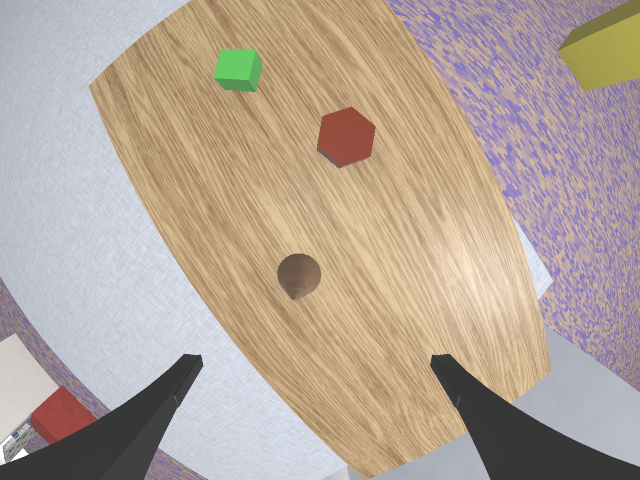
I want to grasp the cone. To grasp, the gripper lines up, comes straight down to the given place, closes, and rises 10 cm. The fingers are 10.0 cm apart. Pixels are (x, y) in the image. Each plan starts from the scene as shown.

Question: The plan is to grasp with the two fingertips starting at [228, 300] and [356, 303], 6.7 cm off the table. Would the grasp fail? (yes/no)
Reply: yes

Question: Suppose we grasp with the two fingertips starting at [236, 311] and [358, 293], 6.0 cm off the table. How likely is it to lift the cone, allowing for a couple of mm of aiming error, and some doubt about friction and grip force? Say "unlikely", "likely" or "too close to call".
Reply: unlikely

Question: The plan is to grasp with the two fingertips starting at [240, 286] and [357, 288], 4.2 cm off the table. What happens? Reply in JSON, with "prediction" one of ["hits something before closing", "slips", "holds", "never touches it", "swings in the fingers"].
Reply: {"prediction": "holds"}
